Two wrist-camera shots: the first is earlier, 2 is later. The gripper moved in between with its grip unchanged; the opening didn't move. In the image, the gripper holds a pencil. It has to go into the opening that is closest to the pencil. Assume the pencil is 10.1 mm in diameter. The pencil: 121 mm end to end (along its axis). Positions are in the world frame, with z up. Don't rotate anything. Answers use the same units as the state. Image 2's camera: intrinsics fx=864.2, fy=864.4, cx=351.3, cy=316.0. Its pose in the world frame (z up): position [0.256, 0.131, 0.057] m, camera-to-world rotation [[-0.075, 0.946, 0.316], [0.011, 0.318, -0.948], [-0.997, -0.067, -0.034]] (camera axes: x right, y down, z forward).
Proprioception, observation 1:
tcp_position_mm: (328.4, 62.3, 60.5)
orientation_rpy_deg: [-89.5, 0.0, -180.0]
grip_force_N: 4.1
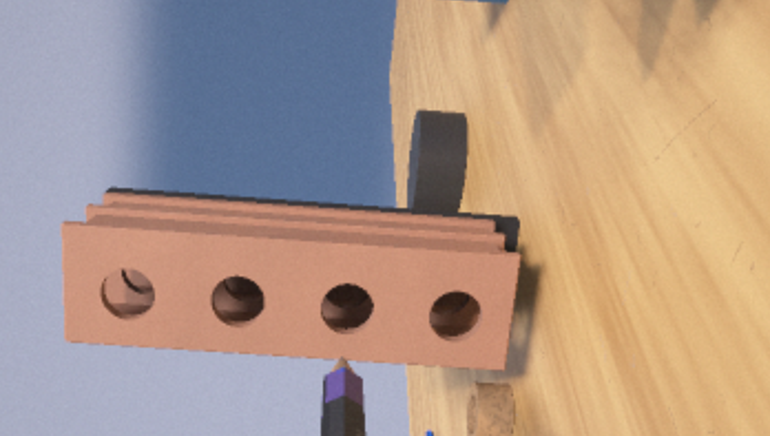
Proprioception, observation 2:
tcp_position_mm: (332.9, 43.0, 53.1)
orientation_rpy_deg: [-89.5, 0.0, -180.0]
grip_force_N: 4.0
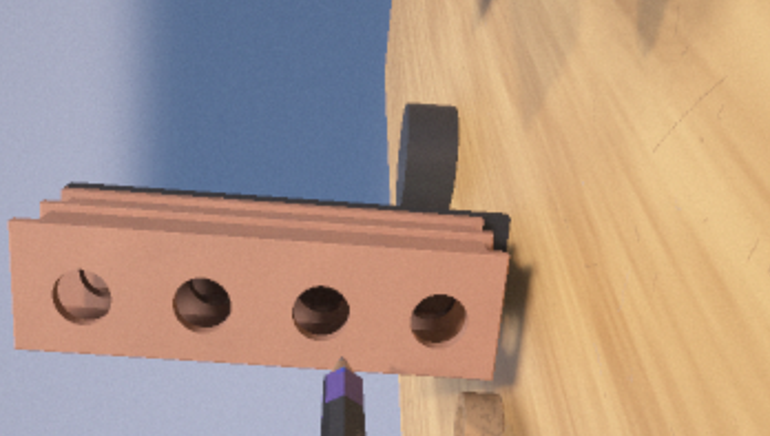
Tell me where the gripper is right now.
(332.9, 43.0, 53.1)
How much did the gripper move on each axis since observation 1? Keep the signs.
(4.5, -19.3, -7.4)
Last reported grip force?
4.0 N
